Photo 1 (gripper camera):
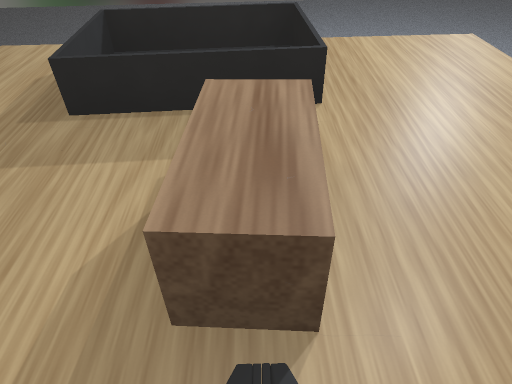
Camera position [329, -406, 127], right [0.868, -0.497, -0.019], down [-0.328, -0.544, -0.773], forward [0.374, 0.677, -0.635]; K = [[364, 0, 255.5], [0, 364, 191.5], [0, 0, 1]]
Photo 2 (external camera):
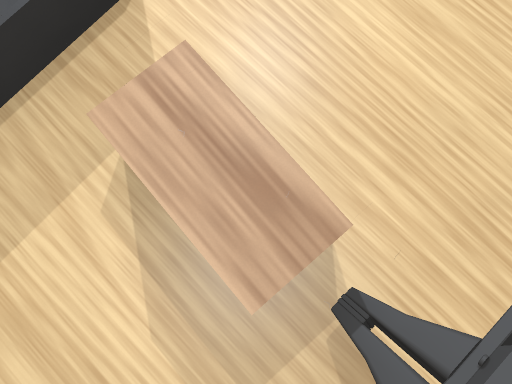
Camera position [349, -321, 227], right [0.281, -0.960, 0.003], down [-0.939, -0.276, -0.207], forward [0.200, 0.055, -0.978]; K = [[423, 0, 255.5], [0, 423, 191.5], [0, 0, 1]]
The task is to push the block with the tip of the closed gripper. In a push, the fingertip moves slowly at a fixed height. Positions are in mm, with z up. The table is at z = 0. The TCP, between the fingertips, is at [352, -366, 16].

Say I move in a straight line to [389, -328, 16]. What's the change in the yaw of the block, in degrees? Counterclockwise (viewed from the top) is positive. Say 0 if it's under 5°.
11
